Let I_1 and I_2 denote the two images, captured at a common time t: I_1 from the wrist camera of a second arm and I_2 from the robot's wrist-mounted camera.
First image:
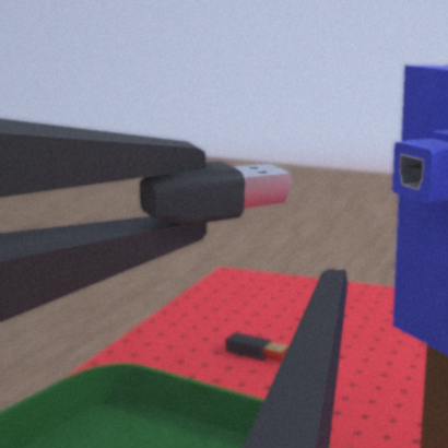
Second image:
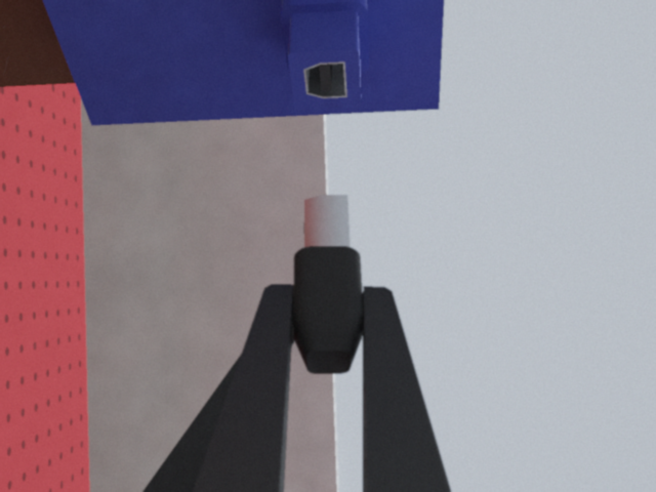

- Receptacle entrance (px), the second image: [325, 80]
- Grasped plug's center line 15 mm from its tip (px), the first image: [218, 190]
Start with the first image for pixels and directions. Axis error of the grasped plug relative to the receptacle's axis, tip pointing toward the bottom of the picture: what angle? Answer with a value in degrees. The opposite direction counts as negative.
+1
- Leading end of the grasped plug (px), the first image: [279, 183]
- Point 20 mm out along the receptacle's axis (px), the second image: [324, 149]
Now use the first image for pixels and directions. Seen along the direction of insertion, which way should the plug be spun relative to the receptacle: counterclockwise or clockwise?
It should be spun counterclockwise.
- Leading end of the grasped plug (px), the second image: [325, 209]
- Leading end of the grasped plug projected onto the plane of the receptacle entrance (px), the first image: [404, 168]
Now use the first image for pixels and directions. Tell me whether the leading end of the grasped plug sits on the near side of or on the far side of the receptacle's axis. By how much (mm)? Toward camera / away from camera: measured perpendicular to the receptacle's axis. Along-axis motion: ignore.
2.5 mm to the far side
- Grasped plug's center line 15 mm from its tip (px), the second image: [327, 281]
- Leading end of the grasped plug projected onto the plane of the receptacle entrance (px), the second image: [327, 69]
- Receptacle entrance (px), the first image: [411, 172]
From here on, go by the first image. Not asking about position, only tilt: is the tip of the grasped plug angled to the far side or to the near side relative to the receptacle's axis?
Far side
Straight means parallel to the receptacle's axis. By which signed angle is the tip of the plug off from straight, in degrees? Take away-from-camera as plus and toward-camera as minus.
+2°
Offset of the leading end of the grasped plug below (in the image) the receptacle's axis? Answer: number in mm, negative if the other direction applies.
-1.3
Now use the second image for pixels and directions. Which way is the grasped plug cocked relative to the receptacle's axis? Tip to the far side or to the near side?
Near side
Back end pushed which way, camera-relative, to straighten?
Toward the camera.
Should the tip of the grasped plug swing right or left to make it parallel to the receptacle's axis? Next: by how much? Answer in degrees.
1 degree right
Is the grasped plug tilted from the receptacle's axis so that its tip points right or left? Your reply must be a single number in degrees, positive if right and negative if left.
-1
